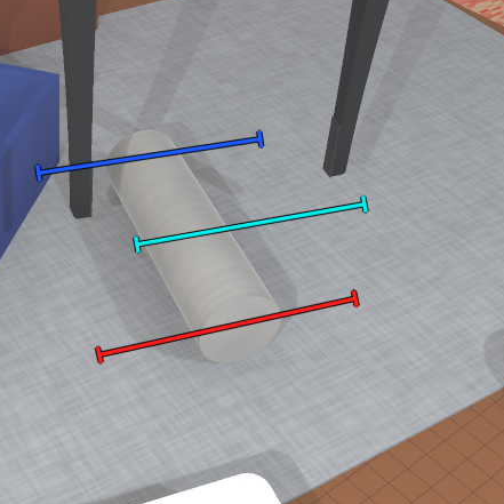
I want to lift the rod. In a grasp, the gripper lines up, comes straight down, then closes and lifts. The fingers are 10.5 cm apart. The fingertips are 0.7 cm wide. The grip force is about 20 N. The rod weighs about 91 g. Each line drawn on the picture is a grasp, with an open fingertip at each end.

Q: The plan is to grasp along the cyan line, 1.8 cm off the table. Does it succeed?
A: Yes.
